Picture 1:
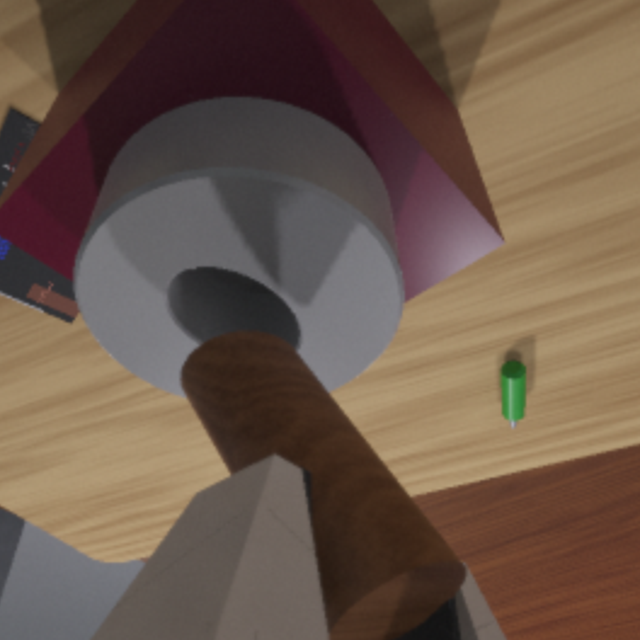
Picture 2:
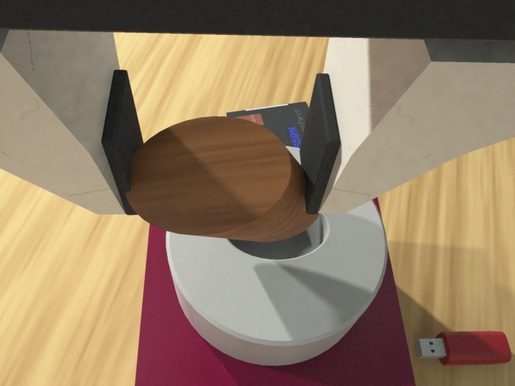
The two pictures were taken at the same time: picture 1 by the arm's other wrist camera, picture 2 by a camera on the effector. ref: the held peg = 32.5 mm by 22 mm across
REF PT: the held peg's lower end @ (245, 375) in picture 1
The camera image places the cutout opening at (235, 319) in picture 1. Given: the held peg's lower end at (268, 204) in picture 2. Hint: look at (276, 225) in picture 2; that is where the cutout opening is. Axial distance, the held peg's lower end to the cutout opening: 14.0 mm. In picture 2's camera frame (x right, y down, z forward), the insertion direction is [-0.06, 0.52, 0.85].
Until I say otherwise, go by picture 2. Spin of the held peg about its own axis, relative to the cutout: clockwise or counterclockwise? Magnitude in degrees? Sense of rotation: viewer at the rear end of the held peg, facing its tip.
0°

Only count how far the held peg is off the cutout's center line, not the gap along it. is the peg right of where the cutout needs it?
no

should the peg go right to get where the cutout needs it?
yes

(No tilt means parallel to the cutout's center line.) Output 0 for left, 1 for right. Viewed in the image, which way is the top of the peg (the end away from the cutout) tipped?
0

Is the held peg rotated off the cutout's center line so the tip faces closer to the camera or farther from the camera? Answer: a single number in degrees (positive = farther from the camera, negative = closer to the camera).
27

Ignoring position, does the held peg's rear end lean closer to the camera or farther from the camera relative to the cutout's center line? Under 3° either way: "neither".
Closer
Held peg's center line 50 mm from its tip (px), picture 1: (383, 579)
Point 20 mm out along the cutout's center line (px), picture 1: (228, 390)
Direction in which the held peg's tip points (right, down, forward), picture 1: [-0.49, -0.61, 0.62]
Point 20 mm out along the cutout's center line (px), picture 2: (283, 193)
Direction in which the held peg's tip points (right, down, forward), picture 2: [0.24, 0.12, 0.96]
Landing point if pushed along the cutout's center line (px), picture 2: (264, 226)
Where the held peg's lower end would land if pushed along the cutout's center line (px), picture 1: (249, 327)
